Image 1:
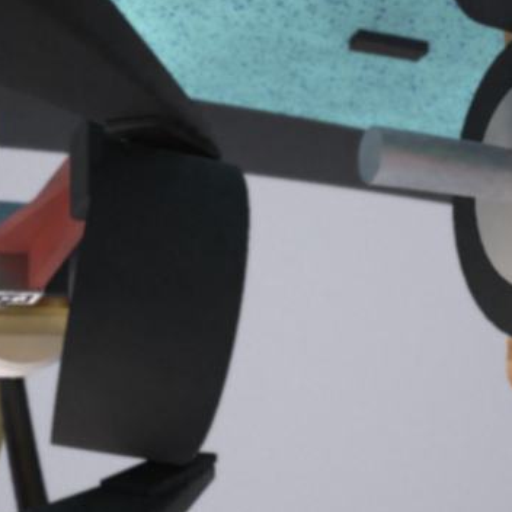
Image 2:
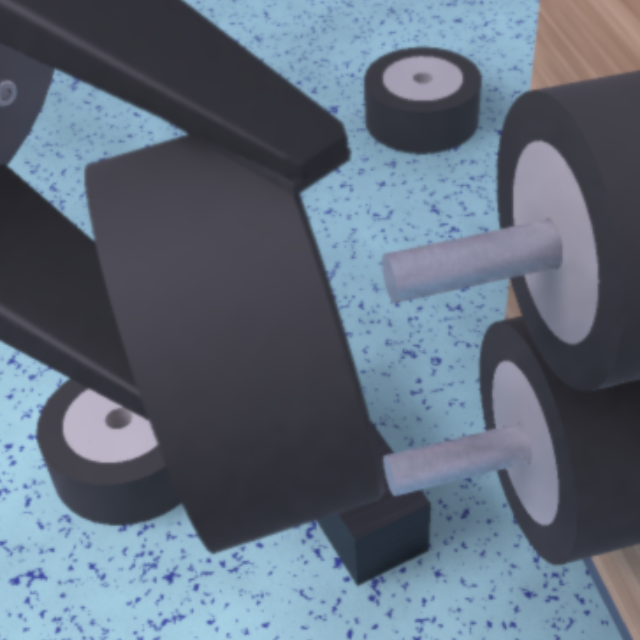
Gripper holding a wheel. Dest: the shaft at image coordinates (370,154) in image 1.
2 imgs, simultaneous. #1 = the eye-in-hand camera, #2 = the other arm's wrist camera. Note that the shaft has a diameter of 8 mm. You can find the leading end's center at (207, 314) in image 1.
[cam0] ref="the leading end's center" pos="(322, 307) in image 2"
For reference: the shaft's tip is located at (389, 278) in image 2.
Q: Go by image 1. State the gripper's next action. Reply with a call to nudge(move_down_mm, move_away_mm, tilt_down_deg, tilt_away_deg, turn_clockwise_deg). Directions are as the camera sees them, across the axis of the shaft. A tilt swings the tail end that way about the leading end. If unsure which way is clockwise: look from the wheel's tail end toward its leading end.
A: nudge(-25.4, -23.0, 7, -1, 0)
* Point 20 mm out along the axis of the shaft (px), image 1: (225, 137)
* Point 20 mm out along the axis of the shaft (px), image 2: (265, 305)
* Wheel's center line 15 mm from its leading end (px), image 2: (206, 343)
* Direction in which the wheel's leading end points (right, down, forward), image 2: [0.95, -0.30, 0.07]
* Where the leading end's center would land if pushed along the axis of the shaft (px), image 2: (449, 279)
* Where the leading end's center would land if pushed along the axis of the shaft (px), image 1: (303, 318)
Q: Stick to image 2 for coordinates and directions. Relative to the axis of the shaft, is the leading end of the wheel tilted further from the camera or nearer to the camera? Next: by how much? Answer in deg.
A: 5 degrees nearer
